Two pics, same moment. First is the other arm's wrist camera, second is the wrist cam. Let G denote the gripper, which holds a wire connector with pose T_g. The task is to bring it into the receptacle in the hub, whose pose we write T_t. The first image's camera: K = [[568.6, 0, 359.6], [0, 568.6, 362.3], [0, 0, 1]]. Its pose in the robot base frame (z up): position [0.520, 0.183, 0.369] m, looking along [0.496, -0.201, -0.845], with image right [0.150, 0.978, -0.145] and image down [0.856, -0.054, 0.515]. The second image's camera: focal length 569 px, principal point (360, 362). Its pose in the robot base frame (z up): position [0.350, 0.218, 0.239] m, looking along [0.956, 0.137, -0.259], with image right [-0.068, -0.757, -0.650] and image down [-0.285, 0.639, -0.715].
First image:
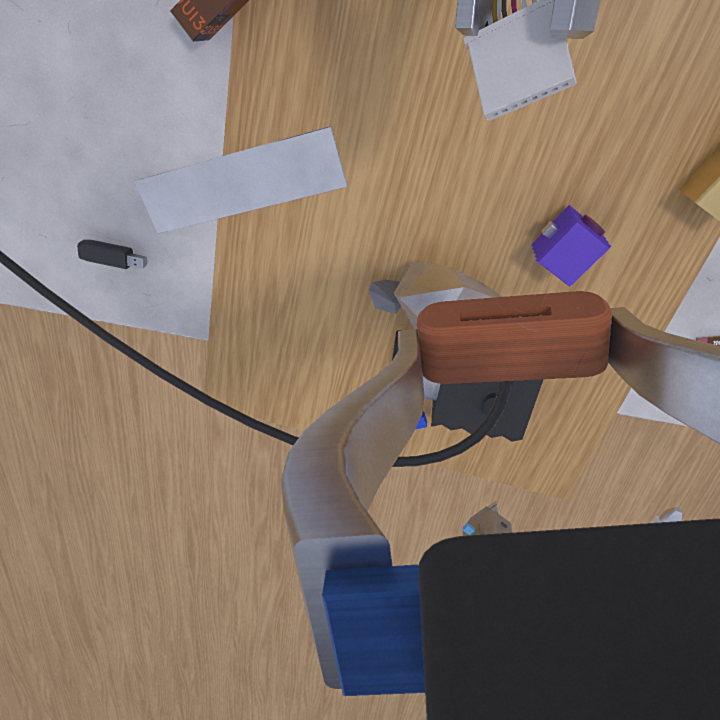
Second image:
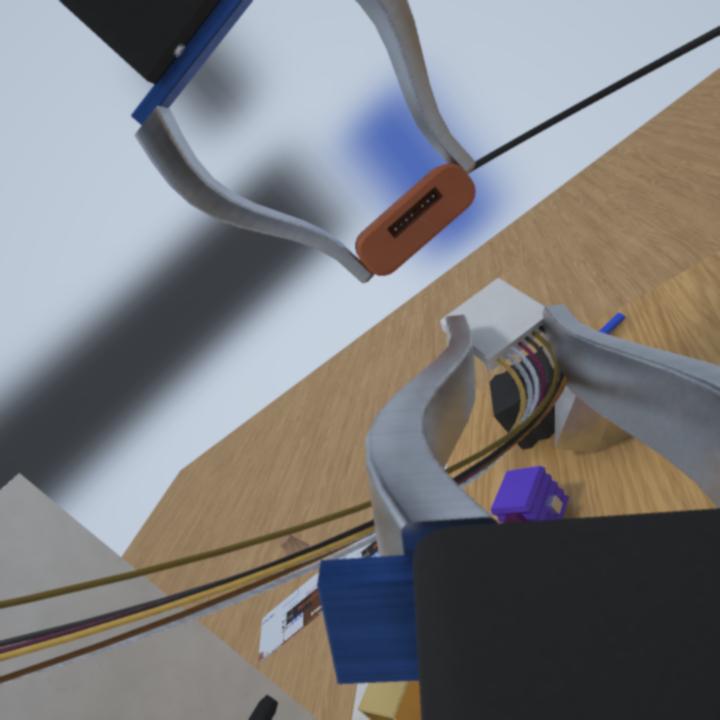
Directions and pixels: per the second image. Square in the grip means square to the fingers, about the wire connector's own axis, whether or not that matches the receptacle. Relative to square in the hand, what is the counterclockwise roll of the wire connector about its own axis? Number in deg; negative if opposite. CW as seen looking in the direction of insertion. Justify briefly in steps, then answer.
Across its leading end, its midline runs from (440, 325) to (499, 282)
Square in the fingers, that would run from (440, 320) to (499, 288)
So it's rolled about 11° counterclockwise
Answer: 11
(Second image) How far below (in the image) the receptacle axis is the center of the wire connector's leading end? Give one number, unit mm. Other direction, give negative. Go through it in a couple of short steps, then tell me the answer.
Leading end at (470, 303), receptacle at (414, 212)
Gap along the axis ≈ 55.3 mm
Pushed straight in, it lands at (440, 282)
Its miss has a component of 70.1 px down in the image
Scale that way ≈ 2.32 px/mm
Offset = 70.1 / 2.32 = 30.2 mm
Answer: 30.2
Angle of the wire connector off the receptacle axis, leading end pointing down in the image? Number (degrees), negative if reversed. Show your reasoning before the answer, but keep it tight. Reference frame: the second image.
Leading end at (470, 303)
20 mm back along its center line: (510, 331)
If it were straight, that would be at (485, 314)
The difference has a component of 20.2 px down in the image
At about 3.04 px/mm, that's 20.2 / 3.04 = 6.6 mm
Its rear end leans asin(6.6 / 20) = 19° that way, so its leading end points up in the image
Answer: -19
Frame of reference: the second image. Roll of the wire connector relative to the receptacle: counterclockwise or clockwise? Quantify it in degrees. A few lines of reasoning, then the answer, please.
Across its leading end, its midline runs from (440, 325) to (499, 282)
Matched to the receptacle, that would run from (443, 330) to (497, 276)
So it's rolled about 14° clockwise
Answer: 14° clockwise
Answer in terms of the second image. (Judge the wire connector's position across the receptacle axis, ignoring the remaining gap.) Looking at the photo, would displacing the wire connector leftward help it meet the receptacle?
Yes
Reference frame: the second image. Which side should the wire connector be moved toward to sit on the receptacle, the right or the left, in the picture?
left
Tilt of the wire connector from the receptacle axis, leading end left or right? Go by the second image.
Left
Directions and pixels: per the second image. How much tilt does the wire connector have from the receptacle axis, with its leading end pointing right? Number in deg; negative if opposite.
-29
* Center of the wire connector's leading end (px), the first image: (529, 100)
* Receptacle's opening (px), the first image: (505, 313)
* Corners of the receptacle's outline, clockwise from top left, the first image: (460, 312), (550, 306), (552, 315), (460, 321)
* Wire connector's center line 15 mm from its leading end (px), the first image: (518, 53)
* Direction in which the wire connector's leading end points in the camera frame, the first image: [0.19, 0.98, -0.09]
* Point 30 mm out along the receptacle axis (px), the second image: (426, 214)
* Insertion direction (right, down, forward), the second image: [-0.05, -0.27, 0.96]
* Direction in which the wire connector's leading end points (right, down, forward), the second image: [-0.53, -0.53, 0.66]
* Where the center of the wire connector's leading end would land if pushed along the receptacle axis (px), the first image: (529, 270)
